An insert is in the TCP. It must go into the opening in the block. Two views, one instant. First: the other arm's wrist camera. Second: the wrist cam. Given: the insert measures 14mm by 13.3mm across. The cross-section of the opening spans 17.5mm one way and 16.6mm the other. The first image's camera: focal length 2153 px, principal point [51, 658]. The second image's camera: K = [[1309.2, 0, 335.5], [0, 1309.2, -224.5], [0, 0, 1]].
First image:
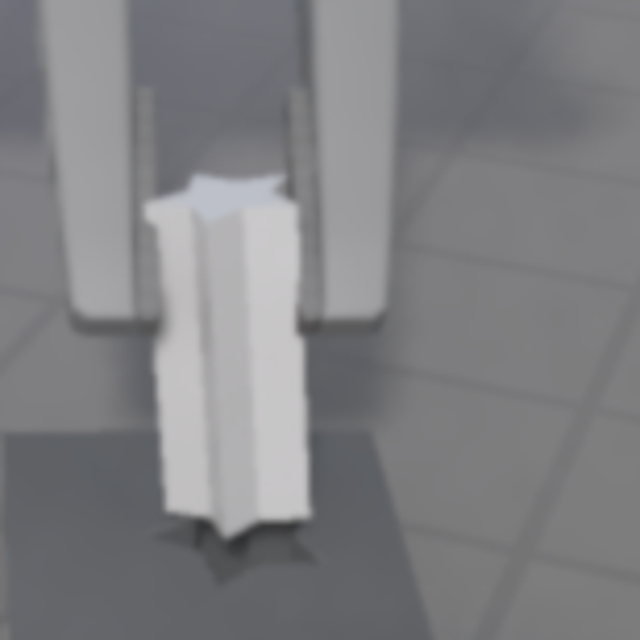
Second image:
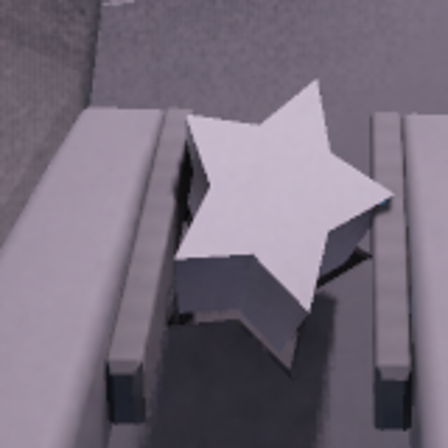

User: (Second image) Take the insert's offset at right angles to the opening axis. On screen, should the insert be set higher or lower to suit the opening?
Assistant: higher
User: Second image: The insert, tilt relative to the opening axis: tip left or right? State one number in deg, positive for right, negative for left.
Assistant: -5.7
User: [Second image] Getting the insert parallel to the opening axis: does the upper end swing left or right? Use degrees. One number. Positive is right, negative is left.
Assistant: -5.7
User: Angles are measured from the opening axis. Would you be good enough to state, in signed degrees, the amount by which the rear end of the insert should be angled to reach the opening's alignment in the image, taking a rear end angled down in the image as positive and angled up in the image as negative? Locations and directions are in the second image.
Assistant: -6.6°
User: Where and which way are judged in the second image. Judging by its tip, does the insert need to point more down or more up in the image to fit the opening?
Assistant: down
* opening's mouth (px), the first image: [241, 532]
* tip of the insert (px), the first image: [242, 503]
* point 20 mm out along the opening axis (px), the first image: [254, 349]
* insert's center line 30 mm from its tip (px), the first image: [226, 203]
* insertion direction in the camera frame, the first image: [-0.01, 0.81, 0.59]
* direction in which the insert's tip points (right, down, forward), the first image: [0.09, 0.86, 0.49]
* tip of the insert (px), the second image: [255, 259]
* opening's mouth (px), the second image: [258, 257]
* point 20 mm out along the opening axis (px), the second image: [243, 183]
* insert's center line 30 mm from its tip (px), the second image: [275, 191]
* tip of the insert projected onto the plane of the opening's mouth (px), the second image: [257, 268]
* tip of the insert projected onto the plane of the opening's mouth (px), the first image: [240, 527]
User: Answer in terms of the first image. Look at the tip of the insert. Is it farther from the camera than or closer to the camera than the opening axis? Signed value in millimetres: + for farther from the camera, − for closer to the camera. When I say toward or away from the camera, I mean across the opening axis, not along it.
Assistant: +0.9
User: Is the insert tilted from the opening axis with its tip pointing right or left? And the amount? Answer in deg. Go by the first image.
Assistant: right, 6.6 degrees
